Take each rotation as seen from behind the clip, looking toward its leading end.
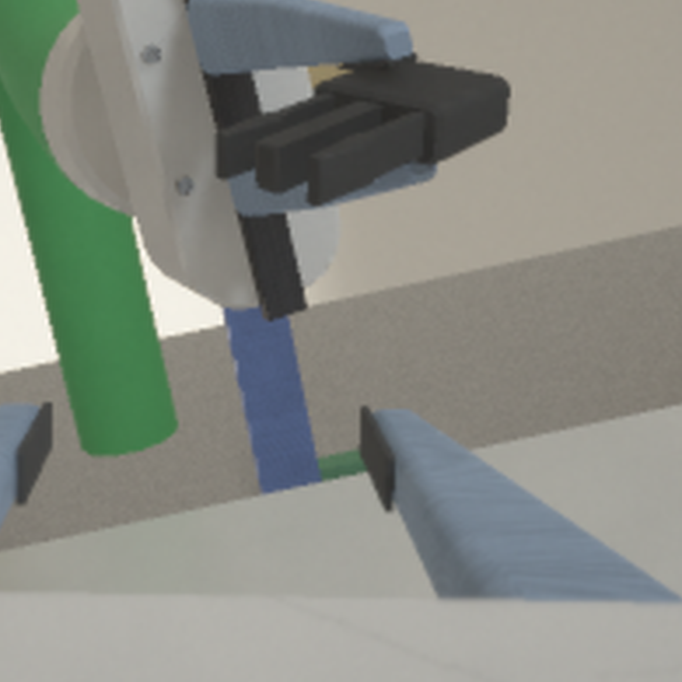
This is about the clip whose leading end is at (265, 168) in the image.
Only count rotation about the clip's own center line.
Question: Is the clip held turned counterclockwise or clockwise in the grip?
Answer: Counterclockwise
